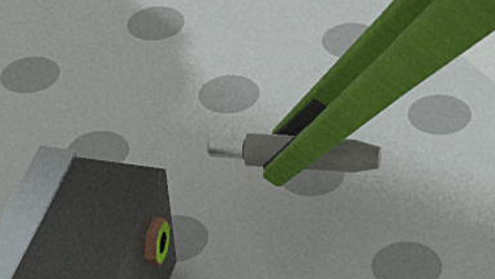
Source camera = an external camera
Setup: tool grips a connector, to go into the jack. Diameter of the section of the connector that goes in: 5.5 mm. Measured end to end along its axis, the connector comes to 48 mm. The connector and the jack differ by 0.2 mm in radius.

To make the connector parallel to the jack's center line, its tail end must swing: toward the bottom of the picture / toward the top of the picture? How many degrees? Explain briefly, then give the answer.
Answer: Tip at (208, 146)
30 mm back along its center line: (314, 153)
If it were straight, that would be at (313, 160)
The difference has a component of 7.2 px toward the top of the picture
At about 3.66 px/mm, that's 7.2 / 3.66 = 2.0 mm
Its tail end leans asin(2.0 / 30) = 4° that way, so its tip points toward the bottom of the picture
Answer: Down, 4°
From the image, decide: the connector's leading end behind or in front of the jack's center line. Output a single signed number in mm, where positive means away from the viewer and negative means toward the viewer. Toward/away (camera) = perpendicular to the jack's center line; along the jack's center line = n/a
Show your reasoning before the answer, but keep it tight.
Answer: Tip at (208, 146), jack at (162, 242)
Gap along the axis ≈ 0.3 mm
Pushed straight in, it lands at (207, 146)
Its miss has a component of 31.1 px away from the viewer
Scale that way ≈ 0.99 px/mm
Offset = 31.1 / 0.99 = 31.4 mm
Answer: 31.4
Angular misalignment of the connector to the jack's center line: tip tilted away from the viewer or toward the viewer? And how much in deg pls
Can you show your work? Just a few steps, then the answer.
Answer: Tip at (208, 146)
30 mm back along its center line: (314, 153)
If it were straight, that would be at (313, 160)
The difference has a component of 0.7 px away from the viewer
At about 0.73 px/mm, that's 0.7 / 0.73 = 1.0 mm
Its tail end leans asin(1.0 / 30) = 2° that way, so its tip points toward the viewer
Answer: Toward, 2°
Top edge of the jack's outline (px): (164, 231)
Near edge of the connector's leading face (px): (206, 146)
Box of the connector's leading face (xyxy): [206, 140, 210, 153]
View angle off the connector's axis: 77°
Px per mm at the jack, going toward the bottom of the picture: 3.9
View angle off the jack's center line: 74°
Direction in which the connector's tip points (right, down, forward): [-0.97, -0.05, 0.22]
